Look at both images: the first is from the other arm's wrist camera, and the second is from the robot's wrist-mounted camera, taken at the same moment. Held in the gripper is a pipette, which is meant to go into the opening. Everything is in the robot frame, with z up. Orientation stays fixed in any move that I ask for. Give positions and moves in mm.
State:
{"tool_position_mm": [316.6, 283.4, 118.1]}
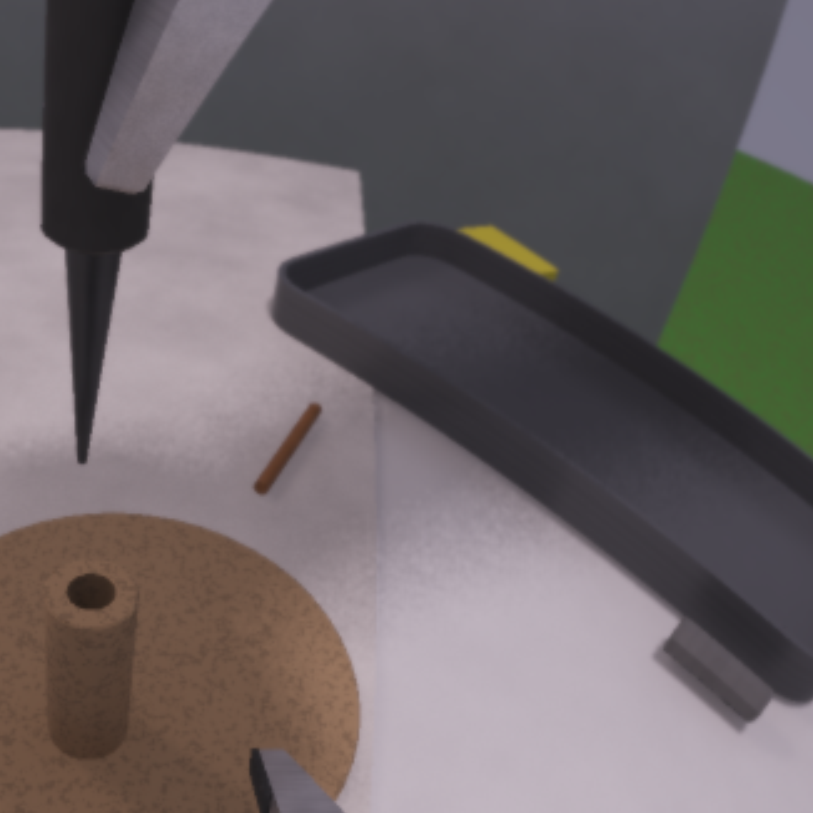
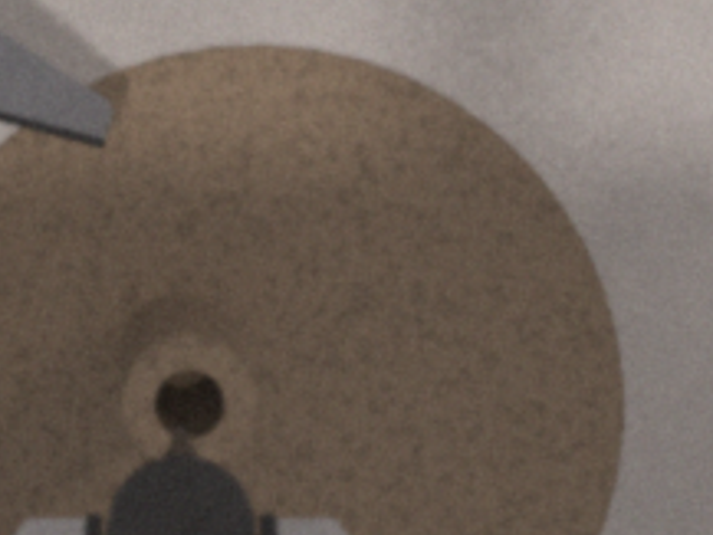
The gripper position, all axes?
[316.6, 283.4, 118.1]
